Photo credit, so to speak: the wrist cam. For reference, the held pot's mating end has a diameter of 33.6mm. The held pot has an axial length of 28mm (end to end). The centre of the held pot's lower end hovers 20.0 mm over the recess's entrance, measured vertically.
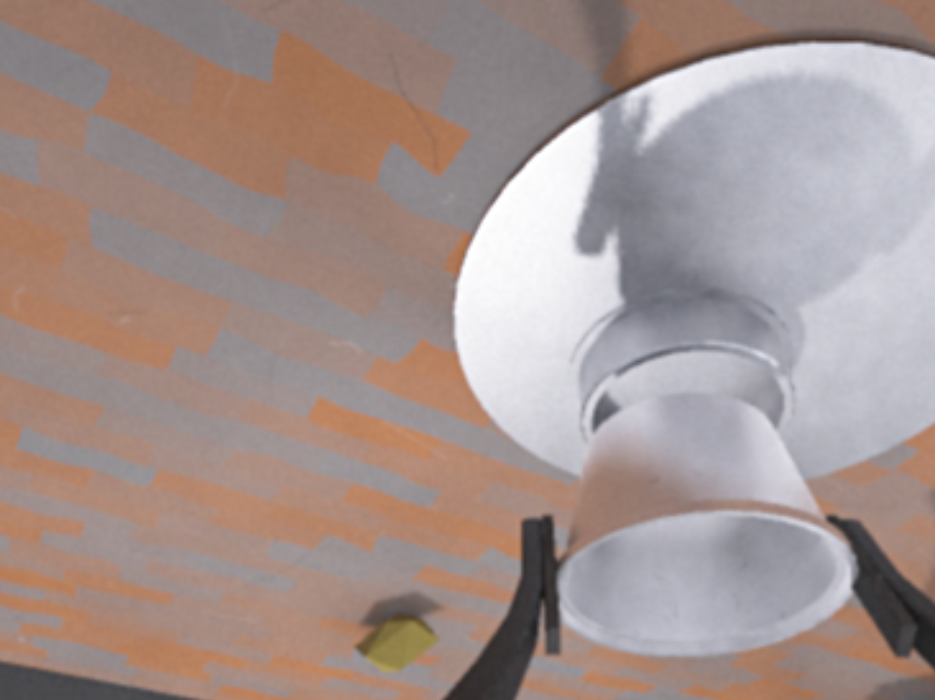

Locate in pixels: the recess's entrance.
[686, 418]

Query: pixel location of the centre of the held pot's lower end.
[678, 455]

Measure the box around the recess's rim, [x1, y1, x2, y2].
[591, 351, 784, 474]

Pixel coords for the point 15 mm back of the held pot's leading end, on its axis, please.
[689, 525]

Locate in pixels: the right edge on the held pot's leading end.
[775, 440]

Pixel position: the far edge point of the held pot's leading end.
[687, 506]

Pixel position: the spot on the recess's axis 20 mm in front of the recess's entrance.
[699, 498]

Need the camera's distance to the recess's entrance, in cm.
17.5 cm

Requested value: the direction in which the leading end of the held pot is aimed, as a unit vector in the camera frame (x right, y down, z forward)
[0.01, -0.78, 0.62]

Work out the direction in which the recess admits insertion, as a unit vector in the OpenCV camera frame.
[0.01, -0.78, 0.62]

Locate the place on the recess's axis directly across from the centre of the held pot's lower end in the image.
[699, 498]

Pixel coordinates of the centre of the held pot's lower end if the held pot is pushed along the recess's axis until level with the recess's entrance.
[666, 373]

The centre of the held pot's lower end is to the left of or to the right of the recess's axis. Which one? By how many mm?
2 mm left

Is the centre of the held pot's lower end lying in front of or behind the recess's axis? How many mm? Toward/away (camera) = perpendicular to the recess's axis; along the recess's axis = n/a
15 mm in front

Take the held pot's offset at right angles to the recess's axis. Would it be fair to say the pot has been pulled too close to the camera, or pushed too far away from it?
pulled
